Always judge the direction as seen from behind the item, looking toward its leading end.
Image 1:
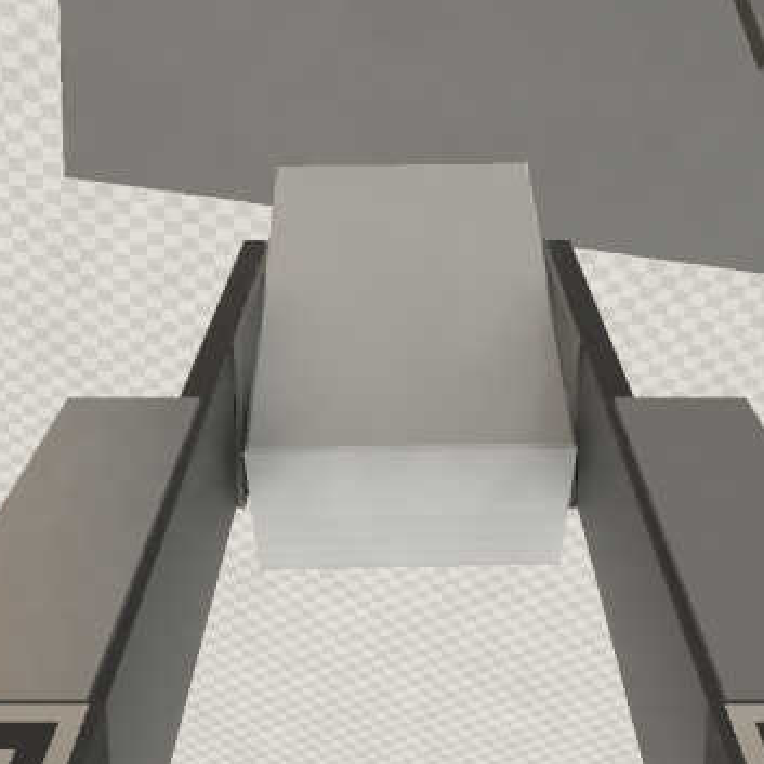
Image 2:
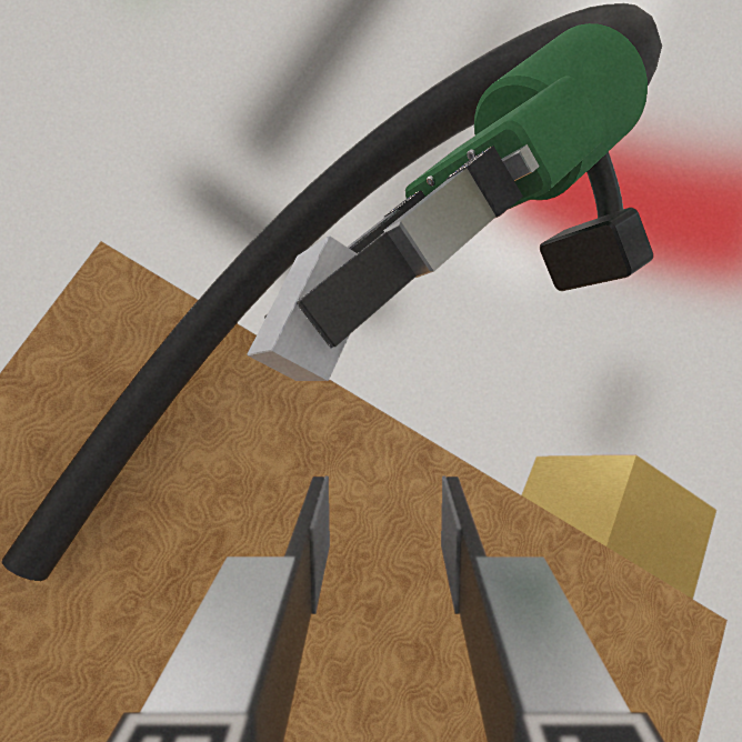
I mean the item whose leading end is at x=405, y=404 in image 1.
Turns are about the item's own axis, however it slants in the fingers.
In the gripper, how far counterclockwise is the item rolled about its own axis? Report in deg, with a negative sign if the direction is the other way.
1
